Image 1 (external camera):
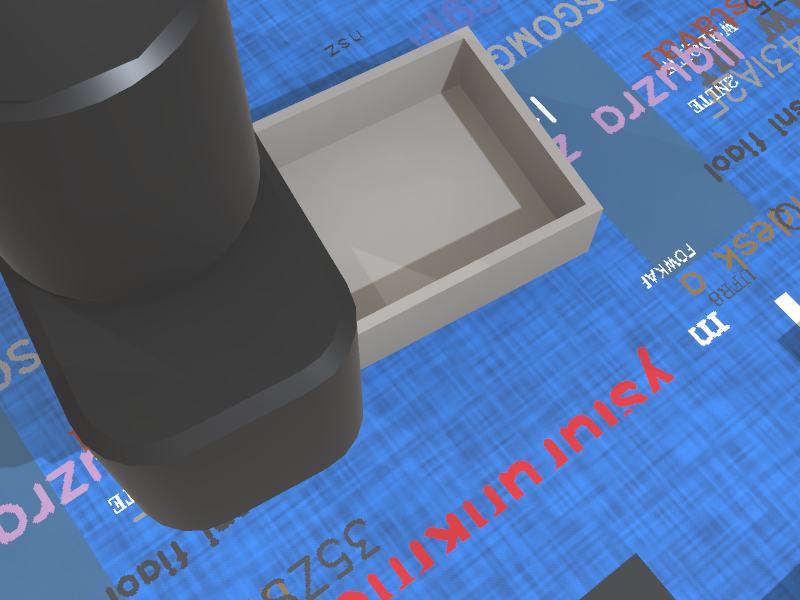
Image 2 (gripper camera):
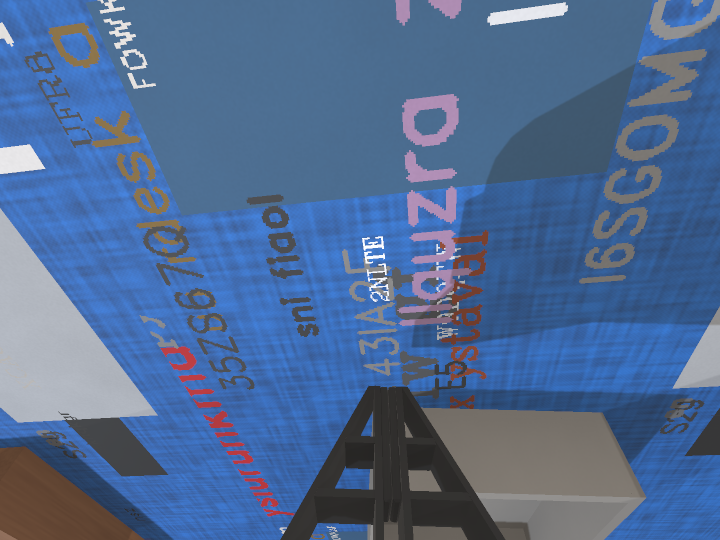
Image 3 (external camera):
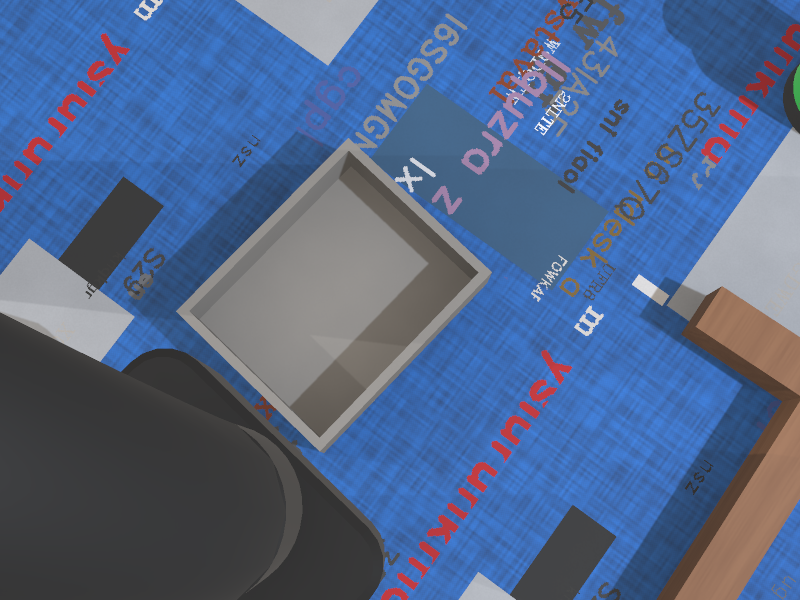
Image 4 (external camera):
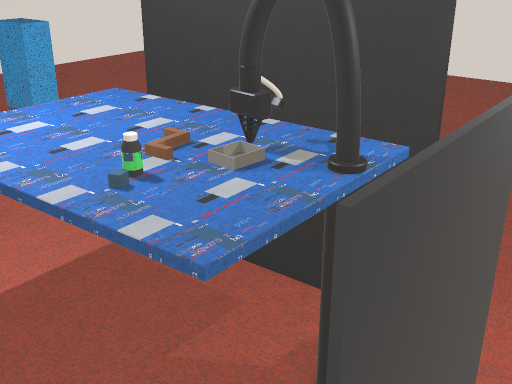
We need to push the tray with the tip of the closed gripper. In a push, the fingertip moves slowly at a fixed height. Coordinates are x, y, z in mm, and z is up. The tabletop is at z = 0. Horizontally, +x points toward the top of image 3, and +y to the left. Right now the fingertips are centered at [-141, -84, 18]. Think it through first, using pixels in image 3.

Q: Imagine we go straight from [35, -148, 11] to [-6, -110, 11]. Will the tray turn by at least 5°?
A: Center of mass: [336, 298]
Path: [415, 100] to [328, 189]
Looking along the push, its line passes 36 mm right of the center of mass.
Pushing on the right turns it counterclockwise.
Answer: Yes.
